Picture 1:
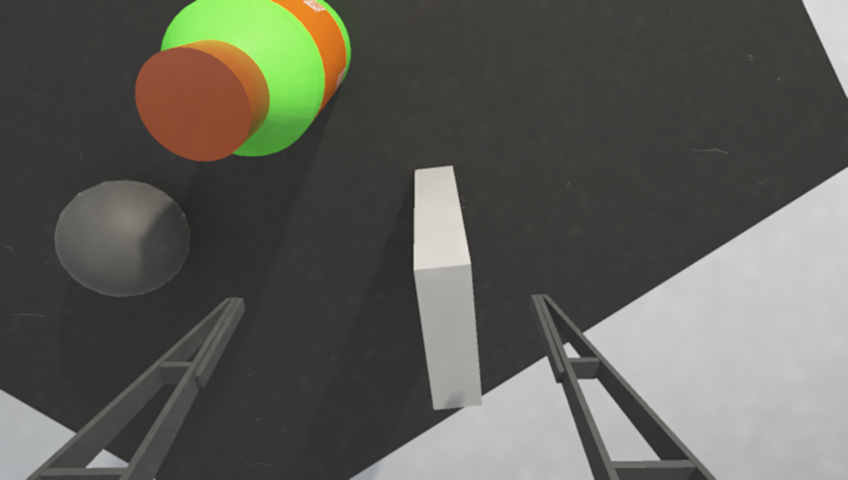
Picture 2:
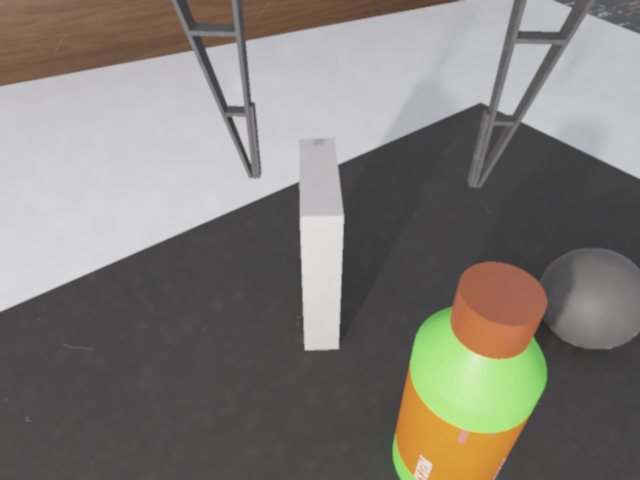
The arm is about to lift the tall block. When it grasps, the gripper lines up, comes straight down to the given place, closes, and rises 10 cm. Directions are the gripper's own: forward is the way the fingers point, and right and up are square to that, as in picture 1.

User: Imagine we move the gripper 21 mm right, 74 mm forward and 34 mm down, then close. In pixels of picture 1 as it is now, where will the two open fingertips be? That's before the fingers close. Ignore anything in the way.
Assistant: (350, 271) and (535, 269)

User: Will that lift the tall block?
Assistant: Yes.
